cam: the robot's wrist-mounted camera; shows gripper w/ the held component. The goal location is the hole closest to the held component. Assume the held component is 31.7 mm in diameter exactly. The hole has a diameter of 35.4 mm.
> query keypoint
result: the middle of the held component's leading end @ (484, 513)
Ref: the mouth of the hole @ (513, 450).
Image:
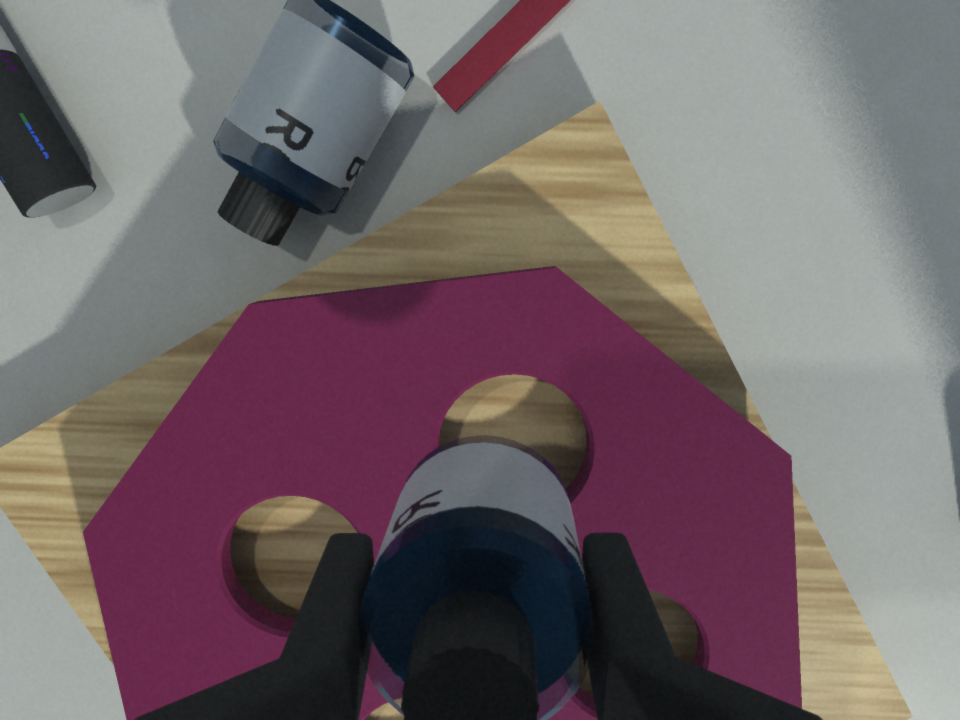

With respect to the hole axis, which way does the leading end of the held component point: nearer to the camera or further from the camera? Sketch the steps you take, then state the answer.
If it were straight, the held component would be seen about 23° from end-on
It's seen about 24° from end-on
Its tail end leans 24 - 23 = 1° further from the camera, so its leading end points nearer to the camera
Answer: Nearer
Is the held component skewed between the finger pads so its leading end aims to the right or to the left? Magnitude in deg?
Right, 2 degrees
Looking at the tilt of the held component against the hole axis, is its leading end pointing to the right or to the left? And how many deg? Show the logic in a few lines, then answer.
Leading end at (484, 513)
50 mm back along its center line: (470, 691)
If it were straight, that would be at (481, 679)
The difference has a component of 10.7 px to the left
At about 8.46 px/mm, that's 10.7 / 8.46 = 1.3 mm
Its tail end leans asin(1.3 / 50) = 1° that way, so its leading end points to the right
Answer: Right, 1 degree
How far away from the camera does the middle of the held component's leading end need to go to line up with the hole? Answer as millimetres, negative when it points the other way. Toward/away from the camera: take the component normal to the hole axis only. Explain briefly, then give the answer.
Leading end at (484, 513), hole at (513, 450)
Gap along the axis ≈ 34.9 mm
Pushed straight in, it lands at (486, 454)
Its miss has a component of 3.2 px further from the camera
Scale that way ≈ 4.14 px/mm
Offset = 3.2 / 4.14 = 0.8 mm
Answer: -0.8
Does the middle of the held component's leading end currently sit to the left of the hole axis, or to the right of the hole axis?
Left
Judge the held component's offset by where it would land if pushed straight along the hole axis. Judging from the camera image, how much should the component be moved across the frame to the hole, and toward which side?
6.4 mm toward the right
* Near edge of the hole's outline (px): (511, 375)
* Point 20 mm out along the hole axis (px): (516, 480)
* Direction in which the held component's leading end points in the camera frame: [0.04, -0.22, 0.98]
